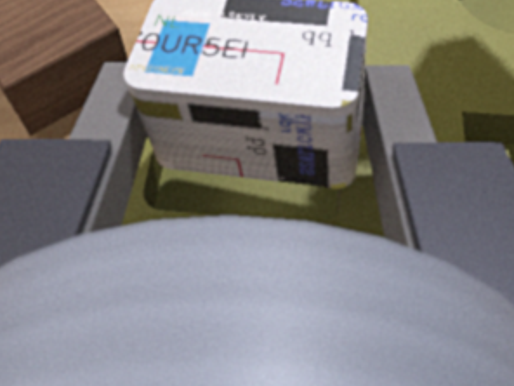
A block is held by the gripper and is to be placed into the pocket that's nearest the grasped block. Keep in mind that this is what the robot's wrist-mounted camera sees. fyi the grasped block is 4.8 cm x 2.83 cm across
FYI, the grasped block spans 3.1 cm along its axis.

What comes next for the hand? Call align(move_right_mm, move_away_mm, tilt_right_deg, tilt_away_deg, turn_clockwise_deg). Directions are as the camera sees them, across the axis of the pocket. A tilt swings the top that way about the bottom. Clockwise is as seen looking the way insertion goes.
align(-4.6, -2.1, 4, -3, -5)
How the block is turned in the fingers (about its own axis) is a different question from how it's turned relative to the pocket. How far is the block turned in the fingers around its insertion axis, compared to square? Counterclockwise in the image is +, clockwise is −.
-10°
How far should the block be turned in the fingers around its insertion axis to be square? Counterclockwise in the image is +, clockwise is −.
10°
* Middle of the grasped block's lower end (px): (261, 128)
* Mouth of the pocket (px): (245, 162)
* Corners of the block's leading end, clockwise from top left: (183, 74), (365, 91), (354, 191), (151, 167)
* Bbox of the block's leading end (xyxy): [151, 74, 365, 191]
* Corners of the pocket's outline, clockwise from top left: (162, 107), (343, 121), (339, 225), (138, 208)
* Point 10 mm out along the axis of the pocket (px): (243, 143)
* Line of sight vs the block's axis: 35°
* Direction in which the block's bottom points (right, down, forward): [0.08, 0.65, 0.76]
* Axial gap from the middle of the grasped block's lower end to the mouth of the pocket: 12.8 mm
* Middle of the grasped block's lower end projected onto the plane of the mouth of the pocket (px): (262, 154)
